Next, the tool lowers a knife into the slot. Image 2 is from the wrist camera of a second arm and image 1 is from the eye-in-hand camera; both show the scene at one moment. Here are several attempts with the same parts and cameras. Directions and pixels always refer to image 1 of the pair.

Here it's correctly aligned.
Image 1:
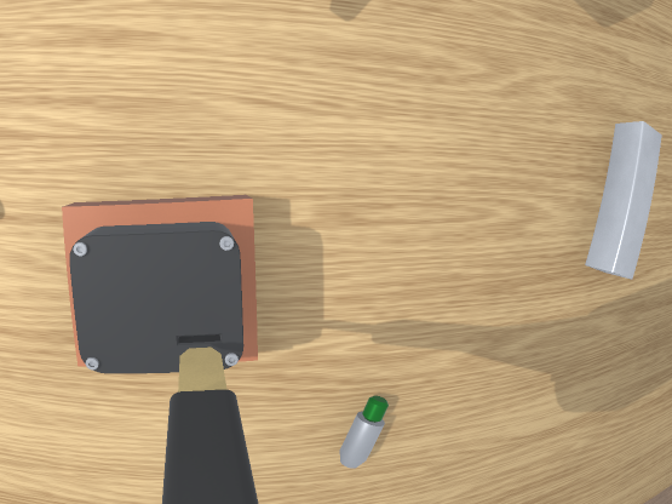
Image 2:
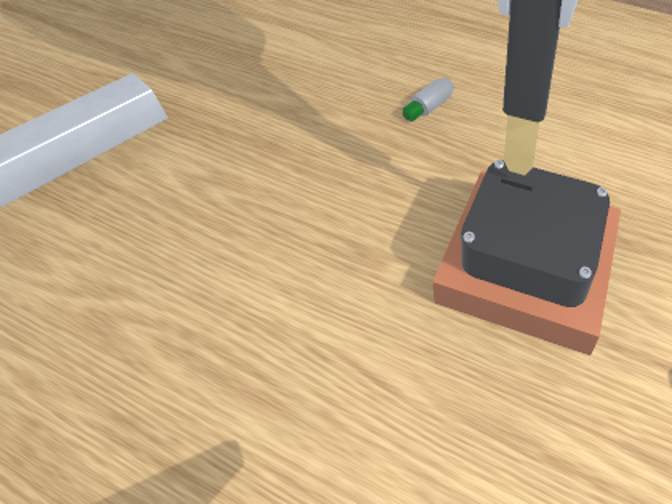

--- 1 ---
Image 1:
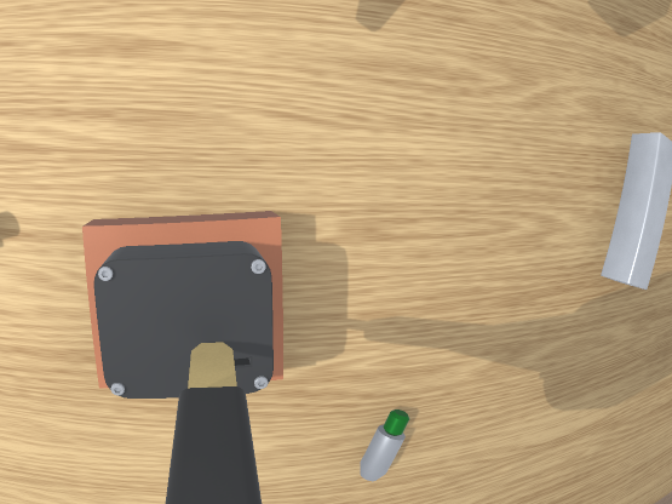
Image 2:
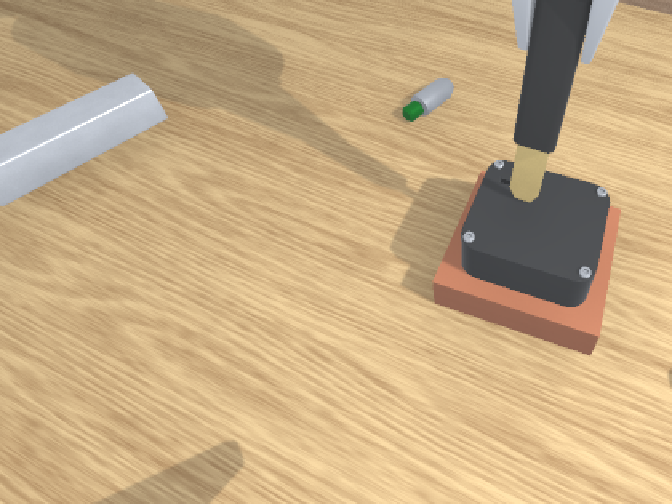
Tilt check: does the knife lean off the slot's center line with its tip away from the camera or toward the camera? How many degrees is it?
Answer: toward, 1°
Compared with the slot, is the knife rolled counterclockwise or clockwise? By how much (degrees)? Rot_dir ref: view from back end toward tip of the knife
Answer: 0°
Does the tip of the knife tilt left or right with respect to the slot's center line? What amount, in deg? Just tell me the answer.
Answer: right, 3°
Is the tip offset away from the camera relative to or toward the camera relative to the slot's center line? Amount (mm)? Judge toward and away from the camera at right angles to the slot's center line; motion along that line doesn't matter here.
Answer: toward, 11 mm
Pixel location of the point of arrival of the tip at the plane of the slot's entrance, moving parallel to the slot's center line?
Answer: (211, 341)
